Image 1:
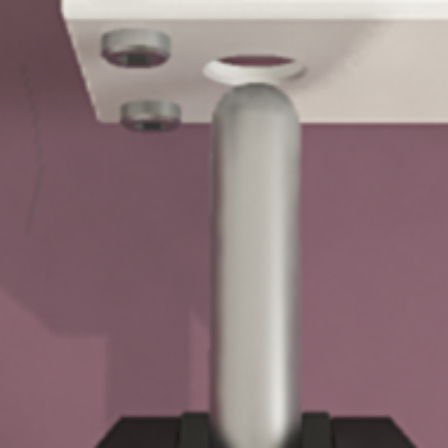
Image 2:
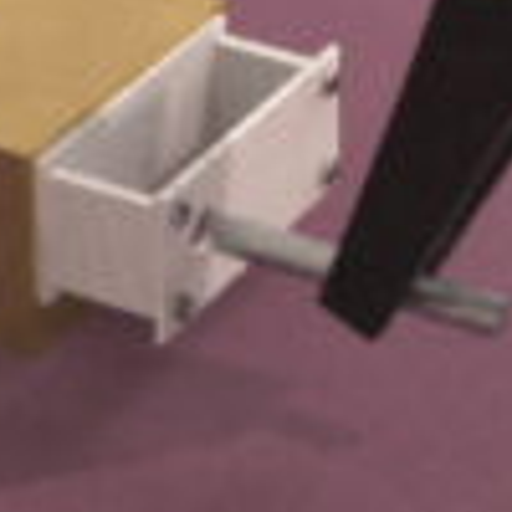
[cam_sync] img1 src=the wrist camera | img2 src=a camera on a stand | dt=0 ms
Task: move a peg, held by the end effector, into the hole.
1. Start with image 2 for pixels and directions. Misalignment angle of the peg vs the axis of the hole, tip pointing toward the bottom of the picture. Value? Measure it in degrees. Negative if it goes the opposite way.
0

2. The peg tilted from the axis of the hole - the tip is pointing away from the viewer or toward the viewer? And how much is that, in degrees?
0°

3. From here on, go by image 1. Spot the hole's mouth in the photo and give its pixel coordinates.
(255, 70)

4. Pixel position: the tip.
(255, 84)

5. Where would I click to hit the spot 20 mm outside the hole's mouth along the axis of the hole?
(255, 295)

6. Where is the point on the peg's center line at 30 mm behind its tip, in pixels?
(255, 428)

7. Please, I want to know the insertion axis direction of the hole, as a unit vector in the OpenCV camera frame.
[0.00, -0.98, 0.22]

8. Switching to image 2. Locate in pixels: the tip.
(210, 229)

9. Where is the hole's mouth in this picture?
(205, 228)

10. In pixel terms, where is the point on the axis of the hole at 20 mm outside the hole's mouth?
(297, 257)

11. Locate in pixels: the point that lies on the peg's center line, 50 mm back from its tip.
(446, 302)

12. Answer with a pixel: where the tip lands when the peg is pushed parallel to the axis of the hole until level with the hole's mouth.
(205, 227)

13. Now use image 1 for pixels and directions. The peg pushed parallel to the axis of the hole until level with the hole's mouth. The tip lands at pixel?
(255, 70)
